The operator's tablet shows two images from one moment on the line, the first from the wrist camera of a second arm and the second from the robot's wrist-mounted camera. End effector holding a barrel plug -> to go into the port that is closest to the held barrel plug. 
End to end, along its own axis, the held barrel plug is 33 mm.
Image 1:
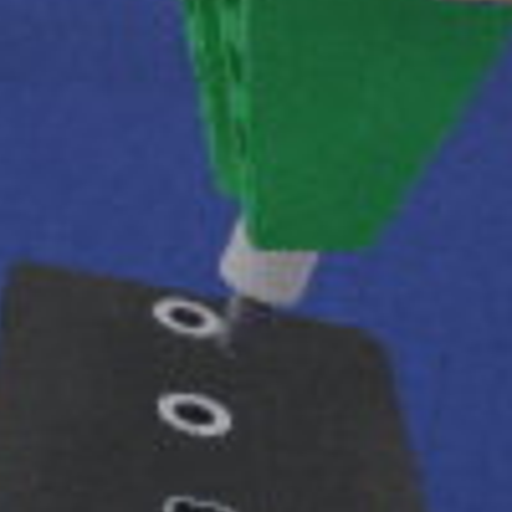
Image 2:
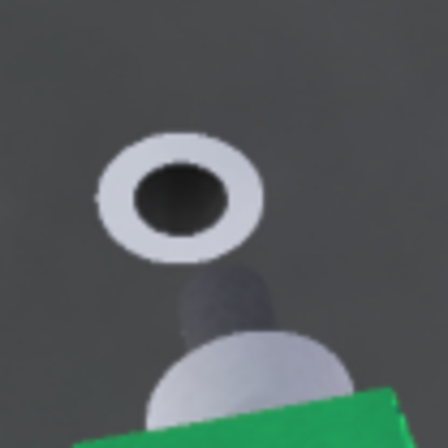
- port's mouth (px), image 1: [194, 414]
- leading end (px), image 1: [230, 349]
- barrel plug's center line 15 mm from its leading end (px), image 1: [270, 257]
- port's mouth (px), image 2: [180, 199]
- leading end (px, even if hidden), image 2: [221, 292]
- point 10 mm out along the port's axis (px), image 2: [182, 299]
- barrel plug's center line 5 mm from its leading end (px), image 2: [234, 344]
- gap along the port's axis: 11 mm
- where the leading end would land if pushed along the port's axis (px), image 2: [217, 185]
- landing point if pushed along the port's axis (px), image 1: [211, 414]
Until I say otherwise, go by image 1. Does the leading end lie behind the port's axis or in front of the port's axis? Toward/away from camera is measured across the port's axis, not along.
behind
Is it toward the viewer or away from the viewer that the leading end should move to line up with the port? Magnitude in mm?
toward, 1 mm
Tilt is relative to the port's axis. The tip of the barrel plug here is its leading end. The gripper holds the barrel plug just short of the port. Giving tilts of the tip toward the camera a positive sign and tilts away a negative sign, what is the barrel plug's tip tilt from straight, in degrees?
+3°
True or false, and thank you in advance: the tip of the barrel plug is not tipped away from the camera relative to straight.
True
